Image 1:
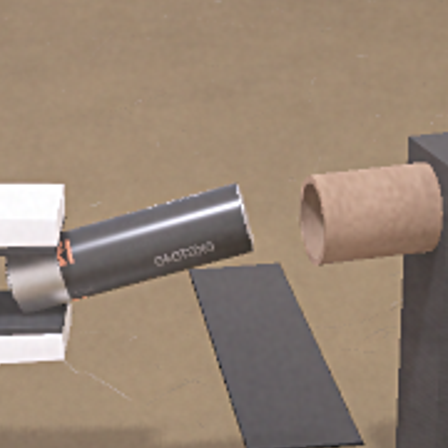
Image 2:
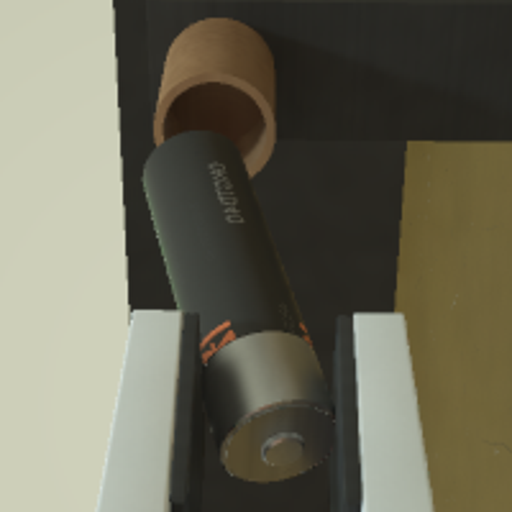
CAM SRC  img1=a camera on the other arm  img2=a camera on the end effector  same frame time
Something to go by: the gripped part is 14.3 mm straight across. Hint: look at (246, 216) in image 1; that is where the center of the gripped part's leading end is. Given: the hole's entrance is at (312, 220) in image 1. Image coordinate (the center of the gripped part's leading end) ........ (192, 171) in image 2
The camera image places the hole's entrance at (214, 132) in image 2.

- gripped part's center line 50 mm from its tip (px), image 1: (15, 281)
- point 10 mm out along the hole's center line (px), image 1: (265, 226)
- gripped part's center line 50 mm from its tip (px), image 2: (281, 444)
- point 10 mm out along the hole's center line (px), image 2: (212, 160)
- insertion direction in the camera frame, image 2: [0.00, -0.58, 0.81]
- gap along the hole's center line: 14.1 mm
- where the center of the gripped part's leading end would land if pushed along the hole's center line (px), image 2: (197, 130)
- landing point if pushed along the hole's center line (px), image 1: (312, 209)

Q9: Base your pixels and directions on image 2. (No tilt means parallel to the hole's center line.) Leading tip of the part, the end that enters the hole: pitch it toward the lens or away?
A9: Away

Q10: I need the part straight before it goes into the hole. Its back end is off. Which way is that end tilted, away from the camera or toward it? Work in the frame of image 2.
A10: Away from the camera.

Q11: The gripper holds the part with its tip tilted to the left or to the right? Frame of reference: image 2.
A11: The tip is tilted to the left.

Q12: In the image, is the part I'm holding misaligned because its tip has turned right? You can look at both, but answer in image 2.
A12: No
